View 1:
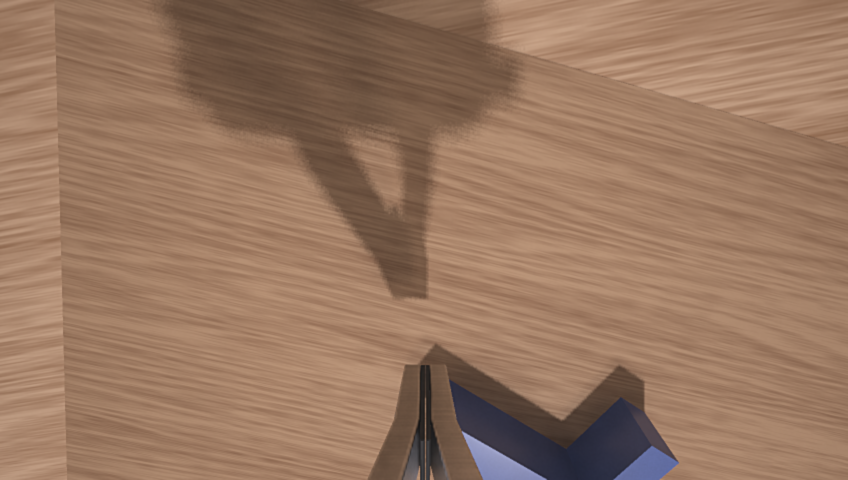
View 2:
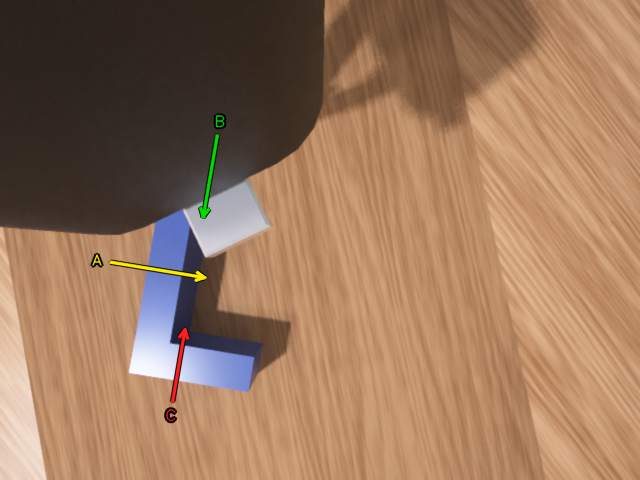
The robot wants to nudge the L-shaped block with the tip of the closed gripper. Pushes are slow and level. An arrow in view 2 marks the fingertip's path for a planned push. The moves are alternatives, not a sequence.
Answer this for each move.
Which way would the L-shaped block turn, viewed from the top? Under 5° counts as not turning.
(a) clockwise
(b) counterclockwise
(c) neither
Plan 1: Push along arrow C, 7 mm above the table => c
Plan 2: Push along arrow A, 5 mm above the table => a
